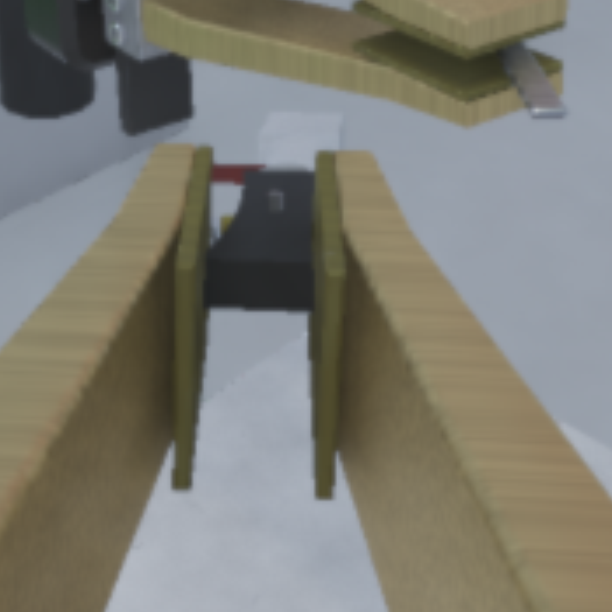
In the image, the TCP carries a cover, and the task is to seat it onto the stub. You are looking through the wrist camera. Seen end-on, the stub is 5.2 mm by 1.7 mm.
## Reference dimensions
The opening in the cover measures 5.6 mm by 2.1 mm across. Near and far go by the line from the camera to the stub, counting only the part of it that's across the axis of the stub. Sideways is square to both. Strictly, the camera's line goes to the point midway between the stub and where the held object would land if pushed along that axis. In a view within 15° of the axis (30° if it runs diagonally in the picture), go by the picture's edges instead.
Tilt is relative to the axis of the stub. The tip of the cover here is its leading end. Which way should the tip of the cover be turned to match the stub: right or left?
Left
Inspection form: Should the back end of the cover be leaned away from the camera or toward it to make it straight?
The back end should be leaned 15° away from the camera.
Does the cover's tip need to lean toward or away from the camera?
It needs to lean toward the camera.
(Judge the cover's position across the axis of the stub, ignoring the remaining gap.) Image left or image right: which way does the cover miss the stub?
Image left
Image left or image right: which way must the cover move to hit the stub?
Image right
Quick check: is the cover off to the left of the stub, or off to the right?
It's off to the left.
